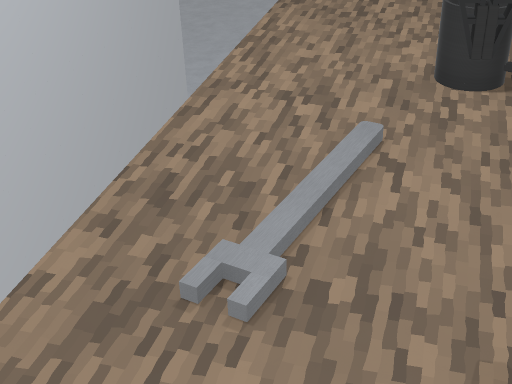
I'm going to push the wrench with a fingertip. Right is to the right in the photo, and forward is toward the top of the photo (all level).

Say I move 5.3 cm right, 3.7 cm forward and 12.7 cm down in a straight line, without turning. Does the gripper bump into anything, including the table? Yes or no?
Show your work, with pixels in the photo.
Path of the gripper's tip: (479, 56) to (511, 197)
Height above the table: 15.2 cm to 2.6 cm
Nothing is in the way.
Answer: No
